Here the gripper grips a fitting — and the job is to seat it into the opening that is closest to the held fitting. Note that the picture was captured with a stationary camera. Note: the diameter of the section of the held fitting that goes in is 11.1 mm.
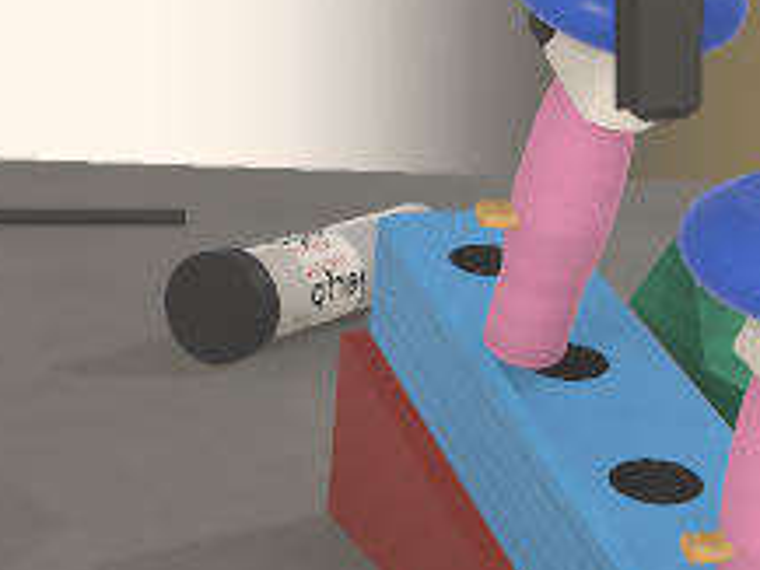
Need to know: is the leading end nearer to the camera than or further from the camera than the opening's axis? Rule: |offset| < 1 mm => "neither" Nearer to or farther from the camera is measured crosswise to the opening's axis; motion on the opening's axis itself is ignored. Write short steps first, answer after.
Leading end at (523, 344), opening at (565, 361)
Gap along the axis ≈ 3.0 mm
Pushed straight in, it lands at (521, 365)
Its miss has a component of 8.8 px nearer to the camera
Scale that way ≈ 3.23 px/mm
Offset = 8.8 / 3.23 = 2.7 mm
Answer: Nearer
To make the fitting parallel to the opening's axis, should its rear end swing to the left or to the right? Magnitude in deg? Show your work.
Leading end at (523, 344)
30 mm back along its center line: (578, 151)
If it were straight, that would be at (545, 131)
The difference has a component of 35.6 px to the right
At about 7.95 px/mm, that's 35.6 / 7.95 = 4.5 mm
Its rear end leans asin(4.5 / 30) = 9° that way, so its leading end points to the left
Answer: 9° left
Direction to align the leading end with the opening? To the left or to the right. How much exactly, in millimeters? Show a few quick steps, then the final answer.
Leading end at (523, 344), opening at (565, 361)
Gap along the axis ≈ 3.0 mm
Pushed straight in, it lands at (521, 365)
Its miss has a component of 43.6 px to the left
Scale that way ≈ 7.59 px/mm
Offset = 43.6 / 7.59 = 5.7 mm
Answer: 5.7 mm right
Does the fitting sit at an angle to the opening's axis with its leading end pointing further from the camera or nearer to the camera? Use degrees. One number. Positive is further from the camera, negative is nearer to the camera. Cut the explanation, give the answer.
8
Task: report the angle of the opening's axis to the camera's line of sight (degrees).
65
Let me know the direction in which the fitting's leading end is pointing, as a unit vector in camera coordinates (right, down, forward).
[-0.28, 0.84, 0.47]
